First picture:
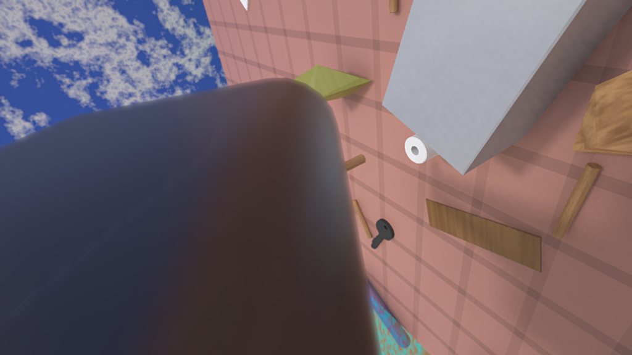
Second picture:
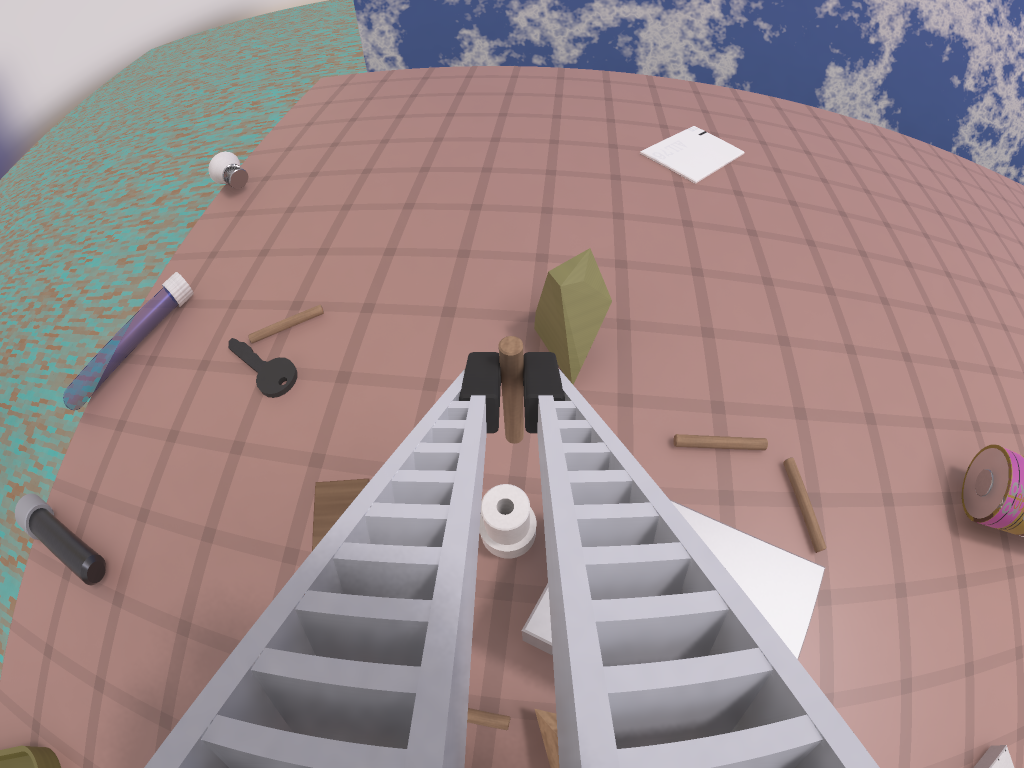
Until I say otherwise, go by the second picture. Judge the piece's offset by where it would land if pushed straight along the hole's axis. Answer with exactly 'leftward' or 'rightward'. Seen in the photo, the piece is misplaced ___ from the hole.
rightward
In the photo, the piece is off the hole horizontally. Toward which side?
The right side
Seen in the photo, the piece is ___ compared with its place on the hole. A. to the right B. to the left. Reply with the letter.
A
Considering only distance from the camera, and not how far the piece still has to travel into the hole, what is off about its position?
It is too far from the camera
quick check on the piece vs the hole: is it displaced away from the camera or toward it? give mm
away from the camera, 9.7 mm
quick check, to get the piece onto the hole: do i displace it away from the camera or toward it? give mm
toward the camera, 9.7 mm
